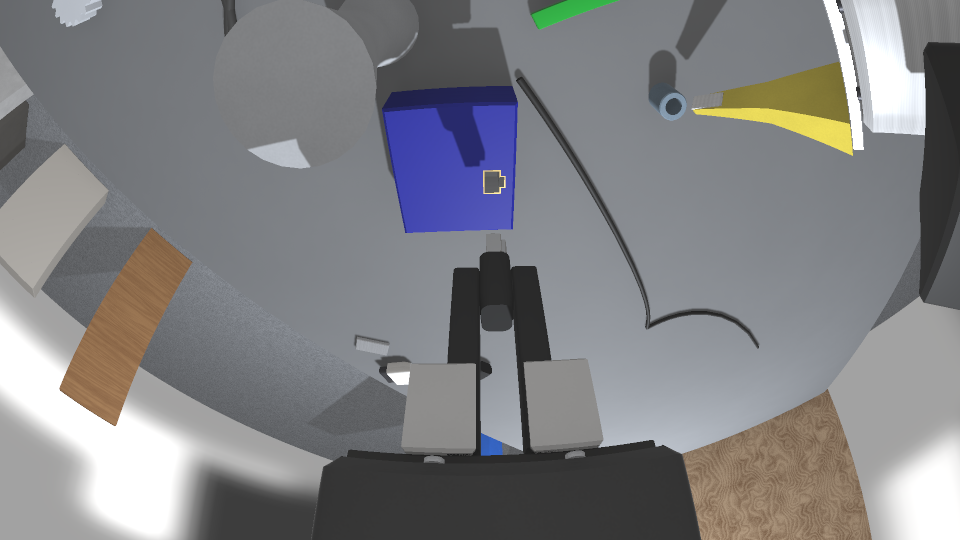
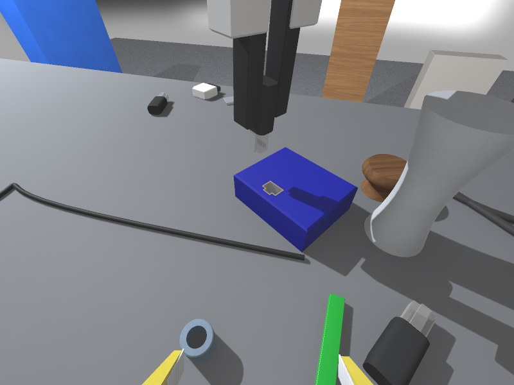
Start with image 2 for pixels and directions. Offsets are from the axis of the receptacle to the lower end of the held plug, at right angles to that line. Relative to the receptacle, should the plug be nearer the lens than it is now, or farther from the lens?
Nearer
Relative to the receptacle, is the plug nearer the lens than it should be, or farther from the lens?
Farther
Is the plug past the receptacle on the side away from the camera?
Yes
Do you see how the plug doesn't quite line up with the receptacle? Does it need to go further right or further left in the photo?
It needs to go further right.
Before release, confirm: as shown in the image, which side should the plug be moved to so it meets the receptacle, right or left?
Right
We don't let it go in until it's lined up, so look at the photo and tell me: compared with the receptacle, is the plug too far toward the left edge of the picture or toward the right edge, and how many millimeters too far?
Toward the left edge, 11 mm
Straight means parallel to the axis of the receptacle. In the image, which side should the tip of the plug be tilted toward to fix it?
Right
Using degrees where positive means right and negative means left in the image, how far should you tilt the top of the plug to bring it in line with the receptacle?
-3°
